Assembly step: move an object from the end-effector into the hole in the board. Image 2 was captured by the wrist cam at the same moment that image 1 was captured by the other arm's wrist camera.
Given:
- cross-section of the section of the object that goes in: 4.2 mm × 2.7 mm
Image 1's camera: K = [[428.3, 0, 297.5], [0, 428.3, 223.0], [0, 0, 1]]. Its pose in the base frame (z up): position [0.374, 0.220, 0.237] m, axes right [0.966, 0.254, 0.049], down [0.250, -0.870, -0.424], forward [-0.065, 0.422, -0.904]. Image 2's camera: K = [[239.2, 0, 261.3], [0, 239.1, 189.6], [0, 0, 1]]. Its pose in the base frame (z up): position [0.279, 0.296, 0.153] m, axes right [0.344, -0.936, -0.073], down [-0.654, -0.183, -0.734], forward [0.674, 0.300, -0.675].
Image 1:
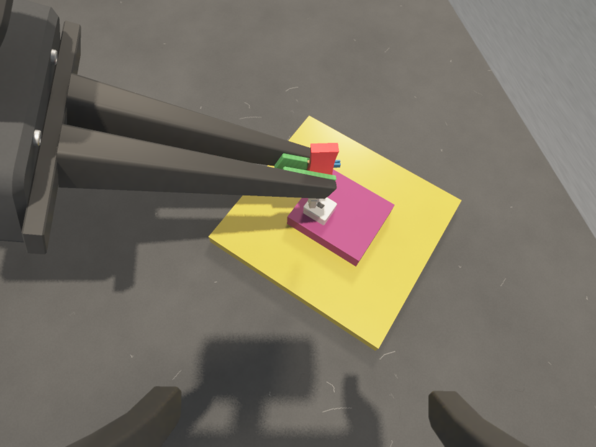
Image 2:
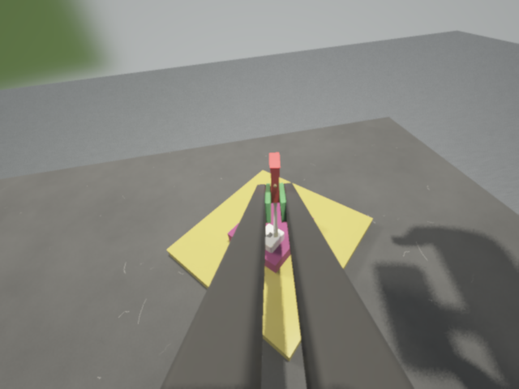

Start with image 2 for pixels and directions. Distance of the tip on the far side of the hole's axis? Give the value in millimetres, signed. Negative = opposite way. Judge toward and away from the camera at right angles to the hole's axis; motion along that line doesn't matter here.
-5.5
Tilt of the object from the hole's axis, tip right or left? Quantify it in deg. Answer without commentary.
Left, 1°
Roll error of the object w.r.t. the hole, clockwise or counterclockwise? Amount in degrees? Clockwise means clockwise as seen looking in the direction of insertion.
Hard to tell from this view: probably between 17° counterclockwise and 52° counterclockwise. A closer look or another angle would help.
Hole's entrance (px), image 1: [320, 205]
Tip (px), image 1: [312, 206]
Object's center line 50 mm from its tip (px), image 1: [323, 155]
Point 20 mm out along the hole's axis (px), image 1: [323, 187]
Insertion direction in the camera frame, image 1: [-0.05, 0.42, 0.90]
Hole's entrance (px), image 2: [269, 234]
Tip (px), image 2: [275, 235]
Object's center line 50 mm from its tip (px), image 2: [274, 170]
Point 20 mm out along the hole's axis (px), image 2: [268, 214]
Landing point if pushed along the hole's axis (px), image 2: [276, 241]
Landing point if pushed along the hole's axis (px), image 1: [311, 211]
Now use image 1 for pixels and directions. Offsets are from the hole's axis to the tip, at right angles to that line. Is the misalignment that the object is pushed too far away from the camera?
No
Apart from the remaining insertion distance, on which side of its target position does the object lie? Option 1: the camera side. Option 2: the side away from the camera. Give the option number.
1
